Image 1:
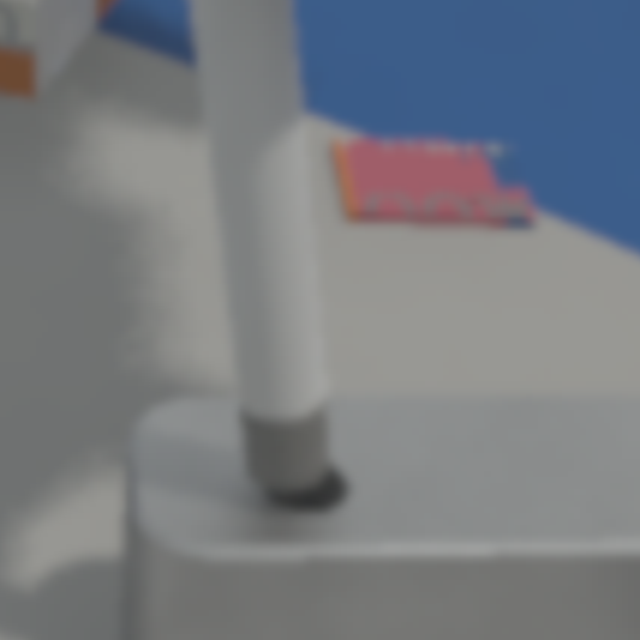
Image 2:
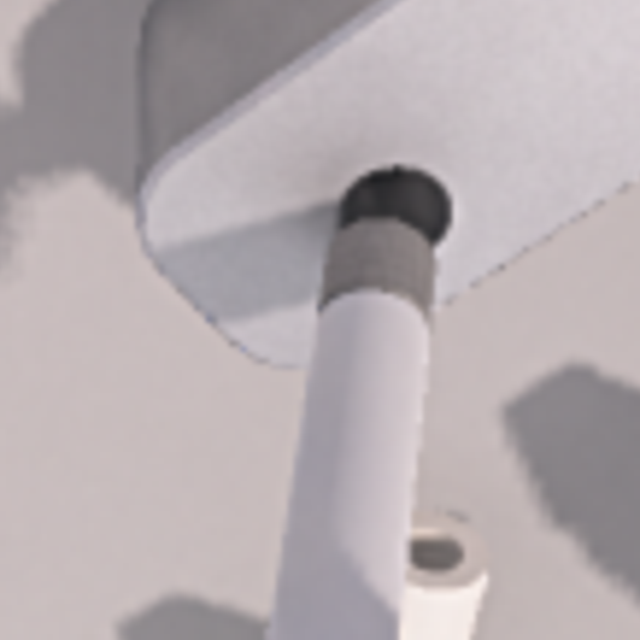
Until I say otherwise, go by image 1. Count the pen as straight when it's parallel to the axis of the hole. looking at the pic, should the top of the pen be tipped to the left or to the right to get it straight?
right
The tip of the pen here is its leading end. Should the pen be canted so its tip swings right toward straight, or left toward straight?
Left
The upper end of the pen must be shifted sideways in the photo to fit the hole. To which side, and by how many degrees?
Right, 9°
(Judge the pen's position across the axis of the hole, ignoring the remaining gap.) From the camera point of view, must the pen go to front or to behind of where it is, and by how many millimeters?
To behind, 1.3 mm
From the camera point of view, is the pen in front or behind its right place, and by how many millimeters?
In front, 1.3 mm
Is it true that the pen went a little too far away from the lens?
No
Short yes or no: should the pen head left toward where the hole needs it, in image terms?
No
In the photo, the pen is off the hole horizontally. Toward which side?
The left side
